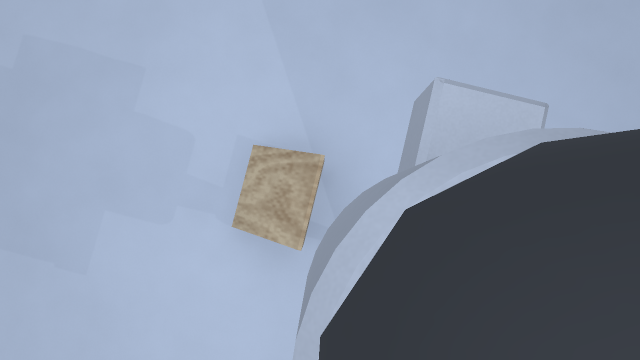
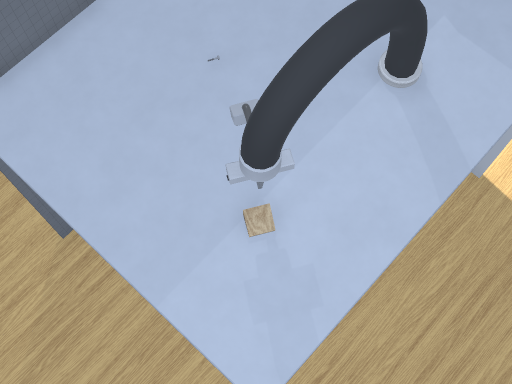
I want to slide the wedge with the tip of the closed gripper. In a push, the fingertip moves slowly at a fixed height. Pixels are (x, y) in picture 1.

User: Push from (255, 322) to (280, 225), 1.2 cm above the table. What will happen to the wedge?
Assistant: It slides along with almost no turn.
